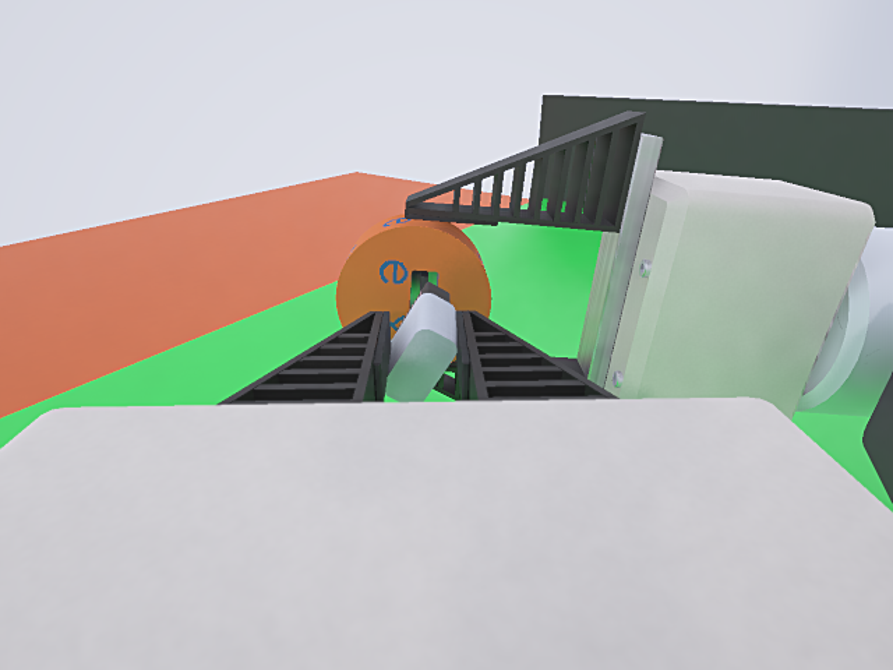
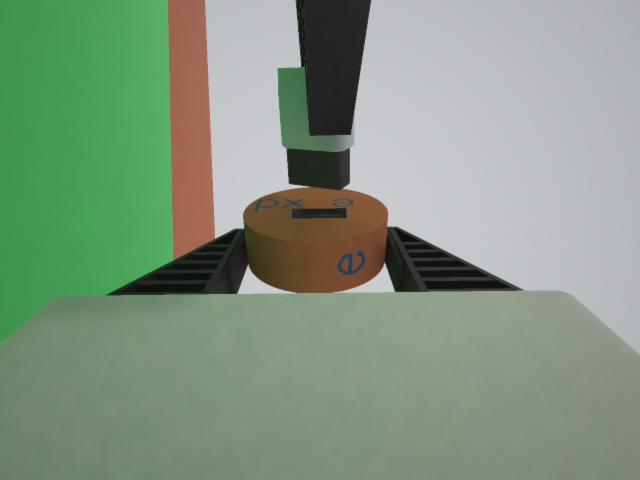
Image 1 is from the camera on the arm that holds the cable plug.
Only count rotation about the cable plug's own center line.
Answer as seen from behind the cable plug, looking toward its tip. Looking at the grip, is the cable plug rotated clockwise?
yes
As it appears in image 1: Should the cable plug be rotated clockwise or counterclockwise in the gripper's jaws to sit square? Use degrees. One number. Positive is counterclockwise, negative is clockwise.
31
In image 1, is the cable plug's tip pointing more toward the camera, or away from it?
away
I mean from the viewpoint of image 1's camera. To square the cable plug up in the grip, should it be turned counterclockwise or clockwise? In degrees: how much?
counterclockwise, 31°
